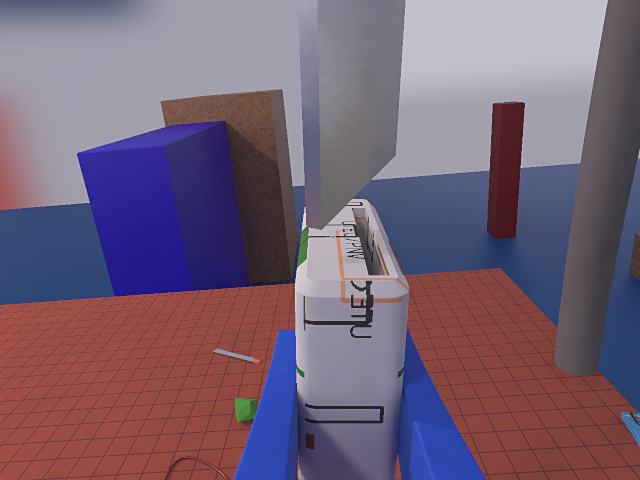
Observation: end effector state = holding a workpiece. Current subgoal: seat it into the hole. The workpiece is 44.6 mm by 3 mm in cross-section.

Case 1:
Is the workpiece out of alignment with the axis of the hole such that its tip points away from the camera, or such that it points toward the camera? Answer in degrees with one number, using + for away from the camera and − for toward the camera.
9
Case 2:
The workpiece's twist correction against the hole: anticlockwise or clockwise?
The twist correction is anticlockwise.
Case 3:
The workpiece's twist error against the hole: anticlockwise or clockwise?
The twist error is clockwise.
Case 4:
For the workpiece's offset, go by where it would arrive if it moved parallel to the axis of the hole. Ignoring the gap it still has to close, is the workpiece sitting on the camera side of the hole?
Yes
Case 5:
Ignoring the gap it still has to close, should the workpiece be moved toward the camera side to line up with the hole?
No
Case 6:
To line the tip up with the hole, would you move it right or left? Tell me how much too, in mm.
Right, 2 mm
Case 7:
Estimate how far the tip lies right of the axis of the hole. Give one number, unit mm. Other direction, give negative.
-2
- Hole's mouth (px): [366, 234]
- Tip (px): [359, 185]
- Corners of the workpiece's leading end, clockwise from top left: [306, 227], [384, 154], [395, 156], [321, 230]
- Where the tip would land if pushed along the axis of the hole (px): [357, 238]
